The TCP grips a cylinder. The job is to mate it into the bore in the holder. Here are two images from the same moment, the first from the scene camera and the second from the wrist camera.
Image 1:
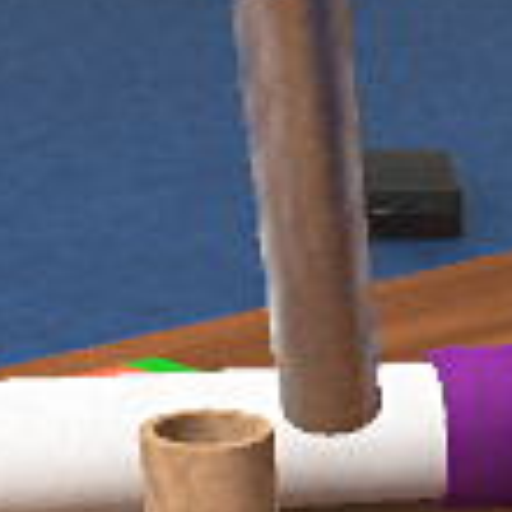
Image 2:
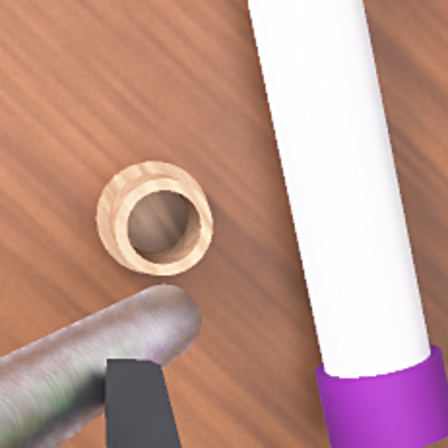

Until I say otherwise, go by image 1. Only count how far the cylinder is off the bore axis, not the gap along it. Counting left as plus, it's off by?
-14.1 mm
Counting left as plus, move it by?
14.1 mm
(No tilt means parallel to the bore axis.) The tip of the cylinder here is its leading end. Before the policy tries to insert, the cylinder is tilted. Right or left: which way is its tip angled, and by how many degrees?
Right, 3 degrees
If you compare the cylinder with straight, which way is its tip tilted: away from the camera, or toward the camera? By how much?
Away from the camera, 19 degrees
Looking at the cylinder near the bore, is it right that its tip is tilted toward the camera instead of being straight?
No
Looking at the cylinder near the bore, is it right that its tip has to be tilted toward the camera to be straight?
Yes
